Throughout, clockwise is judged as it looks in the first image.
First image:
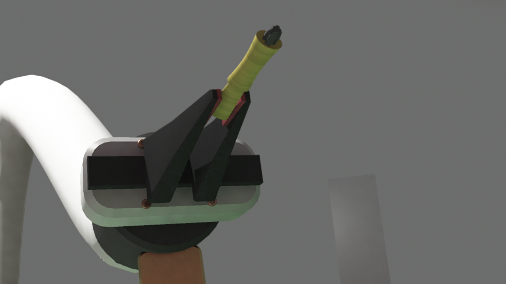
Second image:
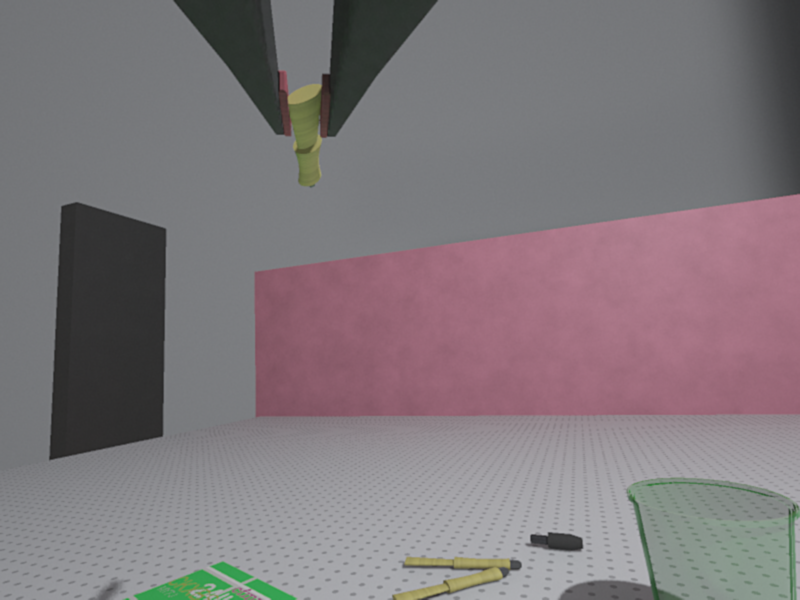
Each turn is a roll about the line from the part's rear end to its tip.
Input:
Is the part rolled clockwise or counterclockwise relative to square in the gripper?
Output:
clockwise
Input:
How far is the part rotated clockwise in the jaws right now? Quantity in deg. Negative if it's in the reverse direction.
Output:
27
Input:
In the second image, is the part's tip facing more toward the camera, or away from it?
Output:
away
